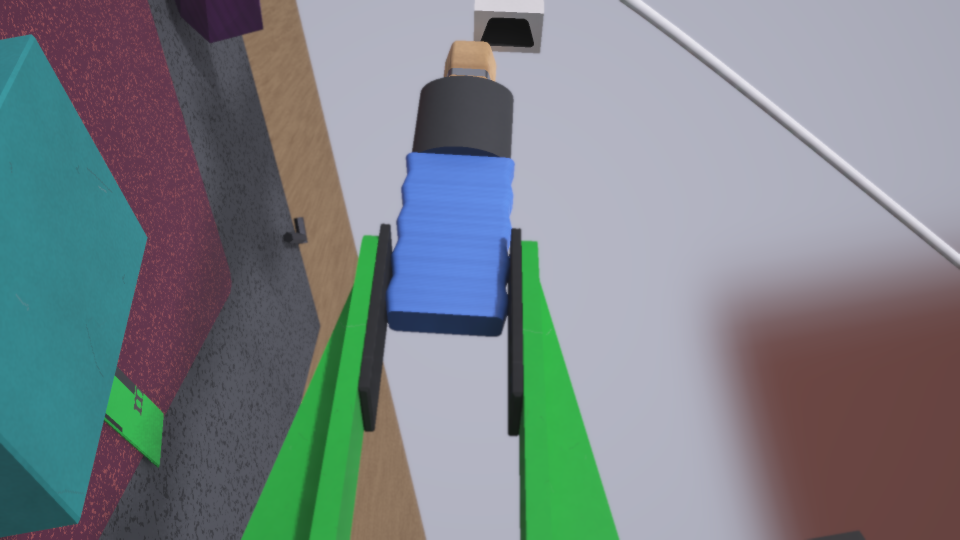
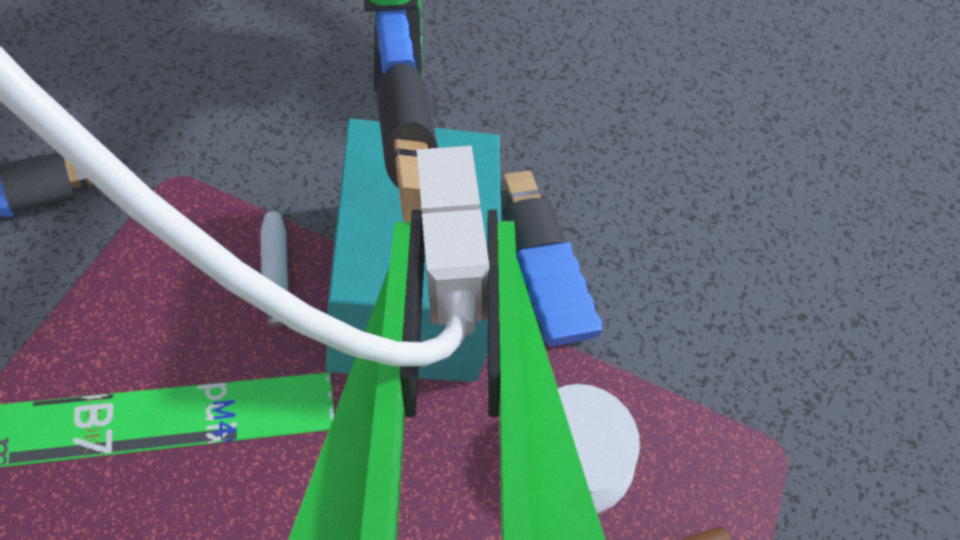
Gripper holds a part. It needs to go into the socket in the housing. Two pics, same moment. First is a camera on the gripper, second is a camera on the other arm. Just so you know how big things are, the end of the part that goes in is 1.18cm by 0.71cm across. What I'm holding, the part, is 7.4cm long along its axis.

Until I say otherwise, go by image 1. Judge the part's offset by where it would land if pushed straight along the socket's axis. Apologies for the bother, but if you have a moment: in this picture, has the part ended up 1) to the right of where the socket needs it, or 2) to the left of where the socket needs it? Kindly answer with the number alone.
2

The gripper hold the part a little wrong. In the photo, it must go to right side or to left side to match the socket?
Right side

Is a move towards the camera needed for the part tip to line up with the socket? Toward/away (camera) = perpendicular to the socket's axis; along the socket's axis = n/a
Yes

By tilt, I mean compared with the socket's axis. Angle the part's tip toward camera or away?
away

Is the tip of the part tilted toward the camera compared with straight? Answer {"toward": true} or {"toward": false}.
{"toward": true}

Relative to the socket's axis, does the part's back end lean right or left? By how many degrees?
1.1° left
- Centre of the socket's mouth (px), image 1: [507, 32]
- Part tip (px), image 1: [471, 53]
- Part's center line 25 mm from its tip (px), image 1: [463, 130]
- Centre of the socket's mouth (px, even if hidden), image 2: [445, 176]
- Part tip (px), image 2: [419, 206]
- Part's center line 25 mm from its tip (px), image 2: [407, 129]
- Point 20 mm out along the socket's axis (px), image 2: [438, 112]
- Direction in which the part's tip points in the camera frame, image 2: [0.15, 0.74, -0.66]
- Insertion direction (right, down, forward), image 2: [0.10, 0.76, -0.65]
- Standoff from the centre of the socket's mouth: 0.4 mm
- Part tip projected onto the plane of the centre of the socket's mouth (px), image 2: [419, 207]
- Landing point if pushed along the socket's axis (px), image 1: [471, 52]
